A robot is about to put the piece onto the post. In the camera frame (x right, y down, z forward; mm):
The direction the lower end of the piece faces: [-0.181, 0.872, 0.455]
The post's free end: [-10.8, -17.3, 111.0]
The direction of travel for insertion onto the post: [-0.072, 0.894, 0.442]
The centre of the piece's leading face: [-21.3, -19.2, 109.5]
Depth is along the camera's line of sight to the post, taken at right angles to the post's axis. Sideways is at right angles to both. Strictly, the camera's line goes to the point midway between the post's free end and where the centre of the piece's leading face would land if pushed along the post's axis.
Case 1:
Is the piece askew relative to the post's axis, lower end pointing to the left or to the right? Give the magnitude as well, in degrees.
left, 6 degrees
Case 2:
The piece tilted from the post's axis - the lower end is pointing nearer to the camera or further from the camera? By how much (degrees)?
further, 2 degrees
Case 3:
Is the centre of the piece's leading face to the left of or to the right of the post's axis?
left
